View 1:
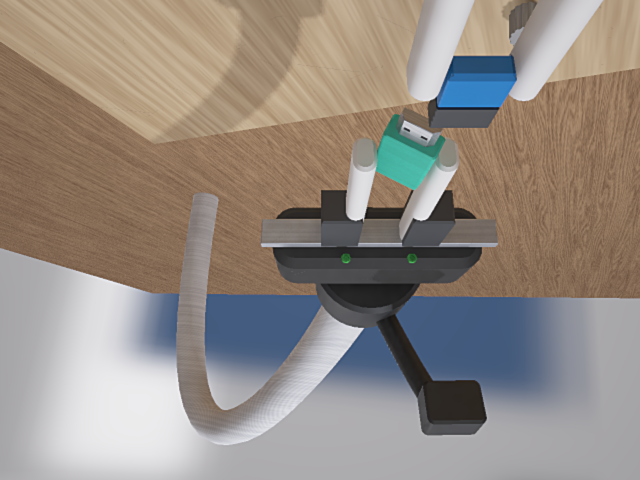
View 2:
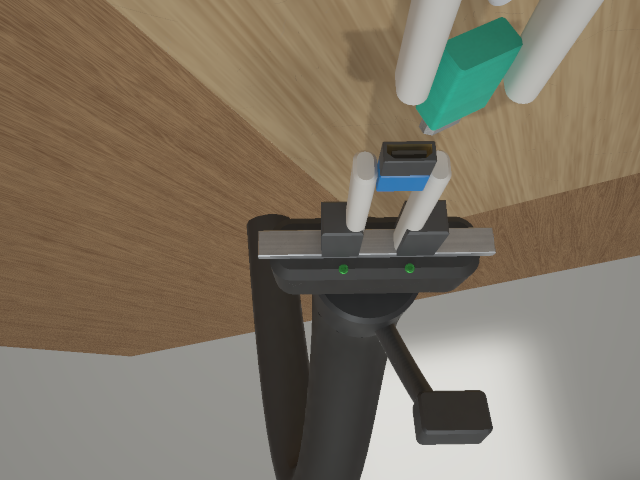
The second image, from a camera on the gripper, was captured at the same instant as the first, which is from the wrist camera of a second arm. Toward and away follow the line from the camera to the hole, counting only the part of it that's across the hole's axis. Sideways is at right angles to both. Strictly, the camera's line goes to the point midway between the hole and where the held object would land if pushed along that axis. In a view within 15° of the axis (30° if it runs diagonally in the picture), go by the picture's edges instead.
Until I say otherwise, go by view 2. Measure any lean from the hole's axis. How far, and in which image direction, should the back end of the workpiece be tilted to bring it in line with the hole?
3° to the left
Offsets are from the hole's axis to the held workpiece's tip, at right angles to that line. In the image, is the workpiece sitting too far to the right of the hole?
Yes
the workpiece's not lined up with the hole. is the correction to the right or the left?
to the left
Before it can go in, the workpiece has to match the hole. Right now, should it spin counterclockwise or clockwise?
clockwise
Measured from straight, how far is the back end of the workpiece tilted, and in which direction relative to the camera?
2°, away from the camera
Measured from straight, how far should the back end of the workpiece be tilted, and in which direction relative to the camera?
2°, toward the camera
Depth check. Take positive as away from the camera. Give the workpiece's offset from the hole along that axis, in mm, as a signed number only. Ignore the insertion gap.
+7.2
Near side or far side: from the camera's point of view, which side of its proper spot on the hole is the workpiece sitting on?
Far side
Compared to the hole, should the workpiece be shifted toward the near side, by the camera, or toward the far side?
Toward the near side, 7.2 mm.
